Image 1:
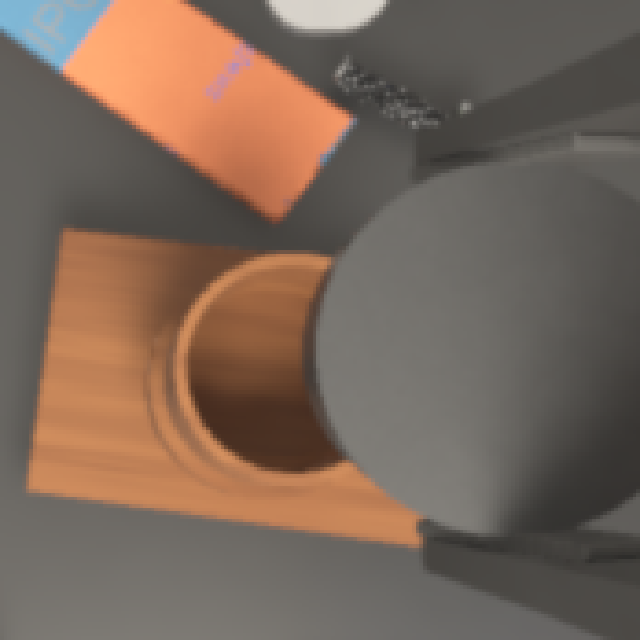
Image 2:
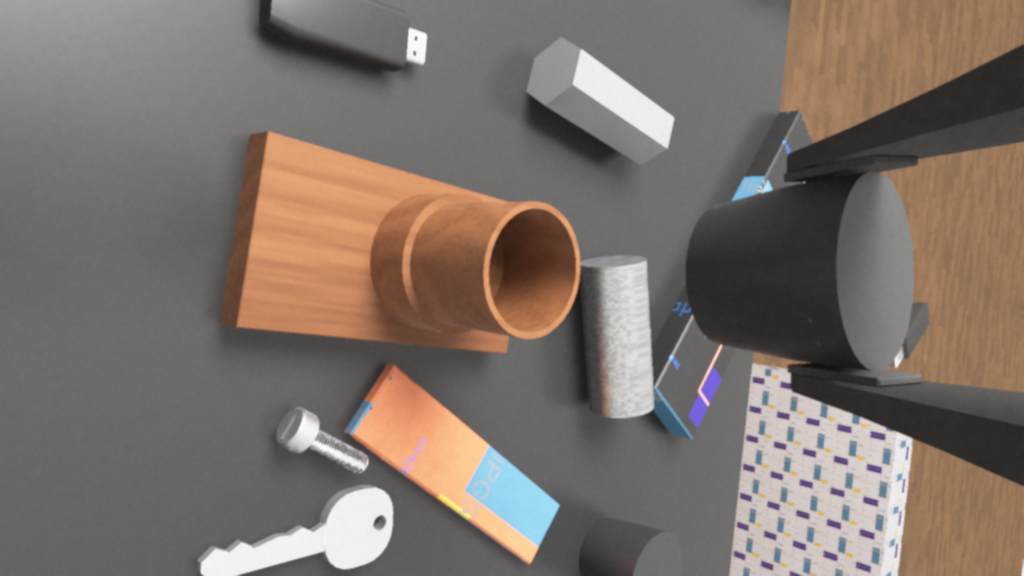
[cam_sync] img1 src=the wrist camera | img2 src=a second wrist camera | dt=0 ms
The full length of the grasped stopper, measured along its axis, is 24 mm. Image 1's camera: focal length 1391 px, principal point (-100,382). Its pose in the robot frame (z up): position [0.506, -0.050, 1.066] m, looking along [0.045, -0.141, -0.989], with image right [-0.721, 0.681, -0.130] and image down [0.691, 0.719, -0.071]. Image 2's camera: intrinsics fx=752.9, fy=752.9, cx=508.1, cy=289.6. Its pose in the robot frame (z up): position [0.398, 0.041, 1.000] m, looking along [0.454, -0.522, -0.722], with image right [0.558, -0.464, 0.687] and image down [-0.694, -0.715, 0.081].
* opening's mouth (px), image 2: (534,270)
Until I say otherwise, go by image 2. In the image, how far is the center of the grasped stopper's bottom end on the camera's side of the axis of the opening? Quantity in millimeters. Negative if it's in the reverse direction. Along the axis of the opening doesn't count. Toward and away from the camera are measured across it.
5.2
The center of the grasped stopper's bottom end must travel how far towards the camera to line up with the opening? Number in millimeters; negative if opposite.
-5.2
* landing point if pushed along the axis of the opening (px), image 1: (335,387)
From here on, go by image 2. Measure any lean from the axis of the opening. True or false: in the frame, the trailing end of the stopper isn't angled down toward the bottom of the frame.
True
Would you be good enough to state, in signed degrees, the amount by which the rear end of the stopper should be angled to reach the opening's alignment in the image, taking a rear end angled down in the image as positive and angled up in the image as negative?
+5°
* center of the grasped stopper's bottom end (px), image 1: (430,351)
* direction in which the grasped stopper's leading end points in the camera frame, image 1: [0.13, -0.02, 0.99]
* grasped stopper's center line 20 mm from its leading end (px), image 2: (850,271)
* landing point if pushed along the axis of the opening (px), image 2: (518,259)
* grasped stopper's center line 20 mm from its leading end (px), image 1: (494,349)
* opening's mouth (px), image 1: (293,368)
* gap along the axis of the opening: 47.9 mm
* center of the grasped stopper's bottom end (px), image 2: (724,274)
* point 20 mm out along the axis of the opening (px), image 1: (320,354)
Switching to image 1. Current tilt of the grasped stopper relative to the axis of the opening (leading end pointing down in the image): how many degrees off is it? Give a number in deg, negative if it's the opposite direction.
-5
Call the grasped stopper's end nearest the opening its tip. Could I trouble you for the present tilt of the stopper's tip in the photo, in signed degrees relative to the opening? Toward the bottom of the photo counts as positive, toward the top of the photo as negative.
-5°
